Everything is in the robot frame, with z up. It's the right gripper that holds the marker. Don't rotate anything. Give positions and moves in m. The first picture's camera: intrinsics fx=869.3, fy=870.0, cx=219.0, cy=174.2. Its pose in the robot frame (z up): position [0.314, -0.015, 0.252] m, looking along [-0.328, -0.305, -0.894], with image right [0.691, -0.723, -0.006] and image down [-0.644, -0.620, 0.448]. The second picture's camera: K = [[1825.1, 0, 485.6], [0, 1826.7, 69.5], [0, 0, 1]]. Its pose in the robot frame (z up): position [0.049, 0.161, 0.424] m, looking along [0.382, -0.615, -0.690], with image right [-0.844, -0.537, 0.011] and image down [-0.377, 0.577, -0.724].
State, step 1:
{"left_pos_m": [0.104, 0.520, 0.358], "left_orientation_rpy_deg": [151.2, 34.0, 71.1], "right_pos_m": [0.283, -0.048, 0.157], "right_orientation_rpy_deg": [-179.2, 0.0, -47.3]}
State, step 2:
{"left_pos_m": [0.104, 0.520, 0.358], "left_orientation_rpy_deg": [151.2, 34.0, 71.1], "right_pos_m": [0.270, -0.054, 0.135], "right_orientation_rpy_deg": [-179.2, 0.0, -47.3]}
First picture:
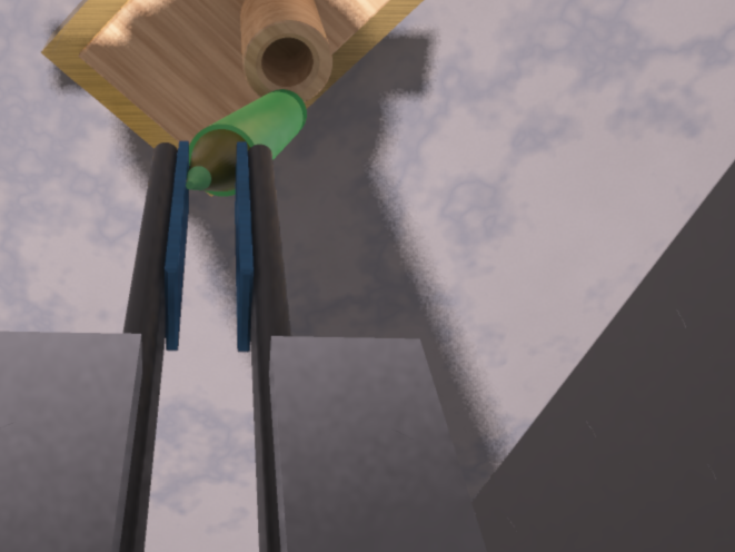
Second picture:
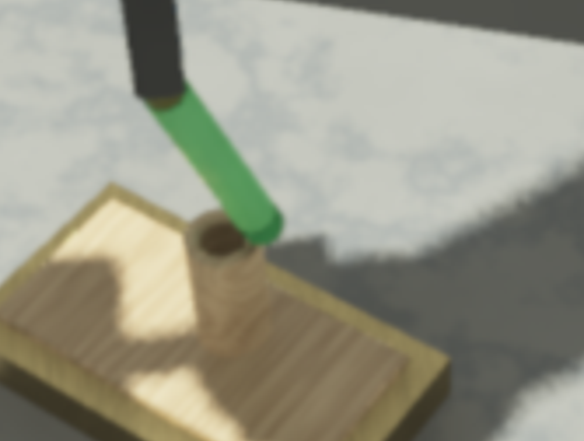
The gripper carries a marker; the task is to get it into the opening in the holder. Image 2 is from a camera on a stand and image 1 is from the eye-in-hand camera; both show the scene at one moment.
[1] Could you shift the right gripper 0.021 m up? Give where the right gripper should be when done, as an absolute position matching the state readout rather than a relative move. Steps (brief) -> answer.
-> Now at [0.270, -0.054, 0.135]
Move by [0.000, 0.000, 0.021]
x: 0.270 + 0.000 = 0.270
y: -0.054 + 0.000 = -0.054
z: 0.135 + 0.021 = 0.156
Answer: [0.270, -0.054, 0.156]
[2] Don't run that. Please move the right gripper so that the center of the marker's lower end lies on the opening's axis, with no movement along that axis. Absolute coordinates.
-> [0.279, -0.047, 0.135]
